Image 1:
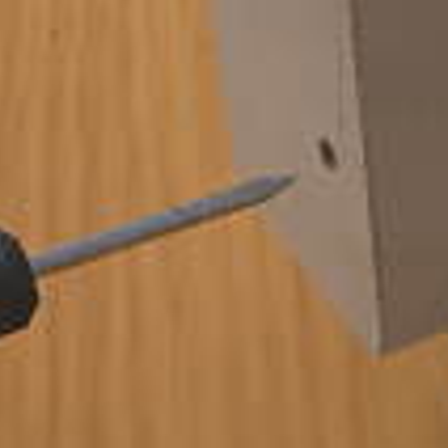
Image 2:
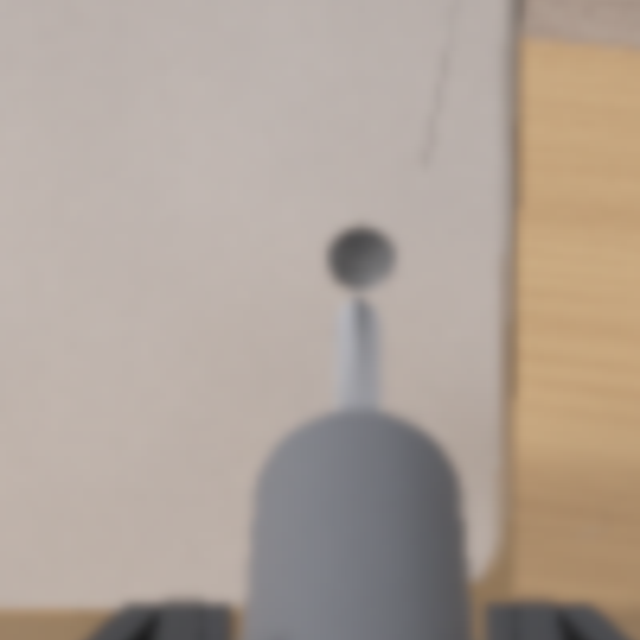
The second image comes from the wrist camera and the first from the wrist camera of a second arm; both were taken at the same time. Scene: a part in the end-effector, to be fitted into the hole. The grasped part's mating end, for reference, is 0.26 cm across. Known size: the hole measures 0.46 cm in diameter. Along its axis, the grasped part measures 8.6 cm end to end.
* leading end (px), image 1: [298, 177]
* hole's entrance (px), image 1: [329, 158]
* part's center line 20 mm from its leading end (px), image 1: [123, 237]
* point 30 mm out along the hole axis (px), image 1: [68, 255]
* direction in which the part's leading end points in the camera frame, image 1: [0.90, -0.33, 0.29]
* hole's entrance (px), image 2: [361, 259]
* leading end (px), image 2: [358, 298]
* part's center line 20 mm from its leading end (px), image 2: [358, 417]
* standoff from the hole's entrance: 4 mm
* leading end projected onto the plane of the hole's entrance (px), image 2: [356, 278]
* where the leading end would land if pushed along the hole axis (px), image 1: [328, 165]

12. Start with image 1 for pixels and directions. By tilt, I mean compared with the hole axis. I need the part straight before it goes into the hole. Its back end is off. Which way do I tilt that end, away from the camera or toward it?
Toward the camera.

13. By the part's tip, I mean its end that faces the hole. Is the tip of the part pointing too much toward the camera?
Yes

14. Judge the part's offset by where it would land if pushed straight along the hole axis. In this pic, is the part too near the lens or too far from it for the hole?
Too far

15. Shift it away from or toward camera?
Toward

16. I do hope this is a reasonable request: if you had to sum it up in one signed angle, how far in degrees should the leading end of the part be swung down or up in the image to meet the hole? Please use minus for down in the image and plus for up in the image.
+2°

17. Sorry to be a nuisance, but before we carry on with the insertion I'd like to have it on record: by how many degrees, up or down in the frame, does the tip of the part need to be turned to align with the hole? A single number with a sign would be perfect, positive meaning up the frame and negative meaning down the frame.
+2°
